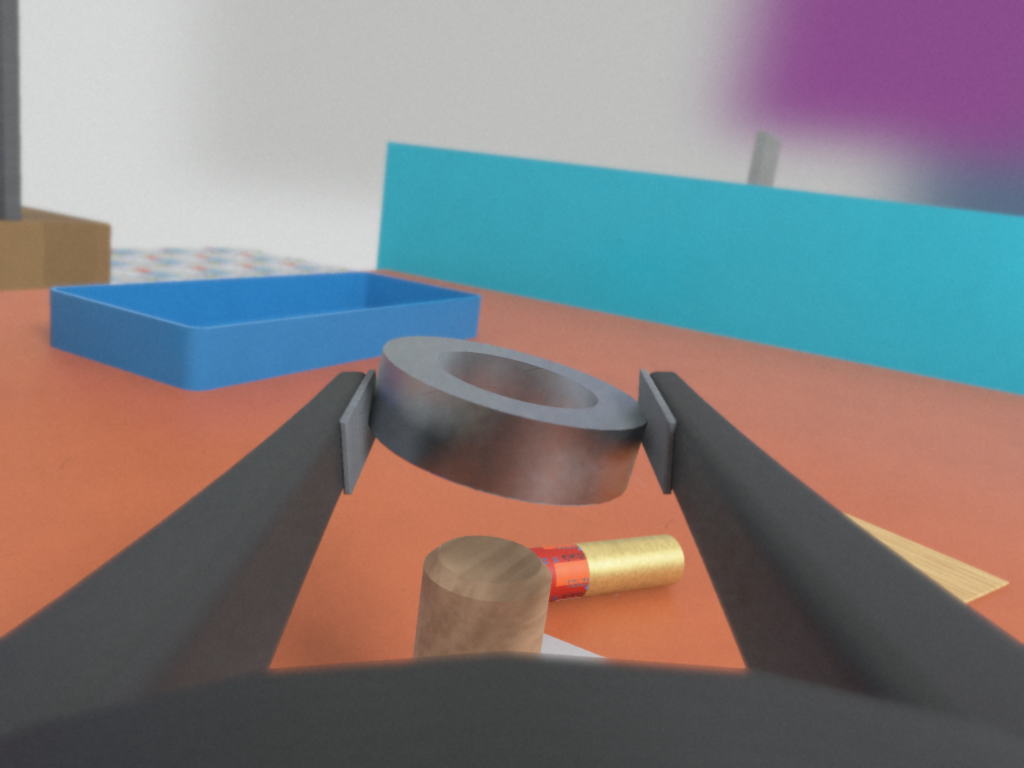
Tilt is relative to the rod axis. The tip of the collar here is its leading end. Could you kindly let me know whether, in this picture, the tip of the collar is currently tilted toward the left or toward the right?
The tip is tilted toward the left.
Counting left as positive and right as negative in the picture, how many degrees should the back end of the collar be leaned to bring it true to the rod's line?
7°
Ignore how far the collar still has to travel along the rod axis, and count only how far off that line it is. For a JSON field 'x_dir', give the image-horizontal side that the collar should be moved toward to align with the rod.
right
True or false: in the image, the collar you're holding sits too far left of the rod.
True
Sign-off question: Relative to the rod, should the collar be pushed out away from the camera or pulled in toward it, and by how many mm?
In toward the camera, 1.2 mm
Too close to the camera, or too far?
Too far.
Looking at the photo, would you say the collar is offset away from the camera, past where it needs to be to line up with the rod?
Yes
